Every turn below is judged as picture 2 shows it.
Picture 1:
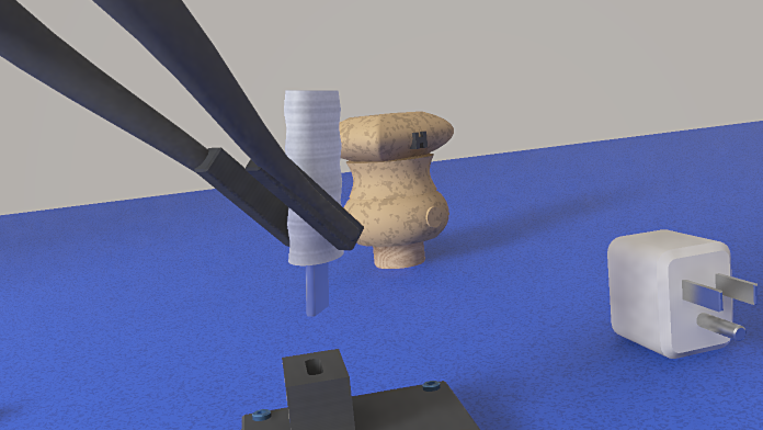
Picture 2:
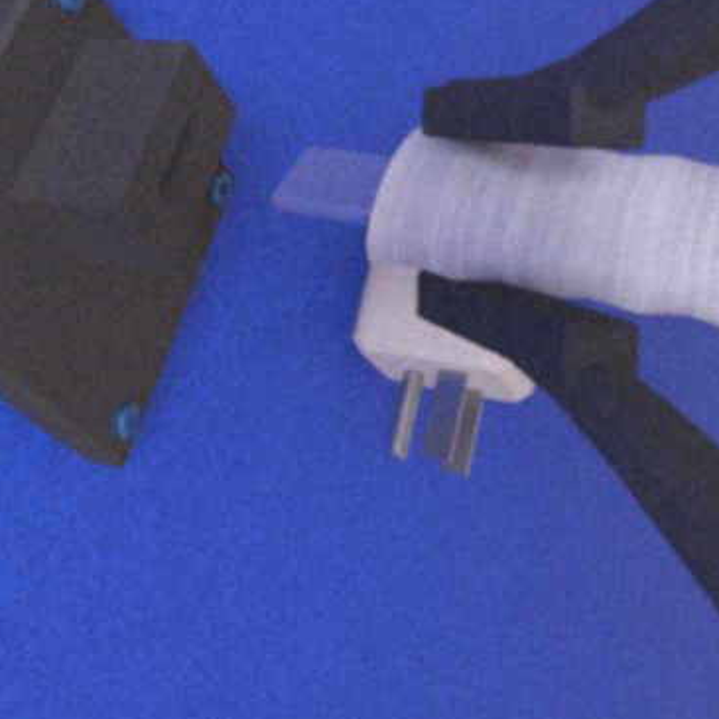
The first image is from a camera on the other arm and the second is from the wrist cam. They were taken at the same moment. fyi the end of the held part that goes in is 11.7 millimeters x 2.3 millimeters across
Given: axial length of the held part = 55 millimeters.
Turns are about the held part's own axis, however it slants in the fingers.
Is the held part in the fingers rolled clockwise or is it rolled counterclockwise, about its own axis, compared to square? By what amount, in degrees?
Counterclockwise, 31°

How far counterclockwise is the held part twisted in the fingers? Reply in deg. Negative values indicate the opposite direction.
31

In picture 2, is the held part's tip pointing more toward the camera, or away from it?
Away
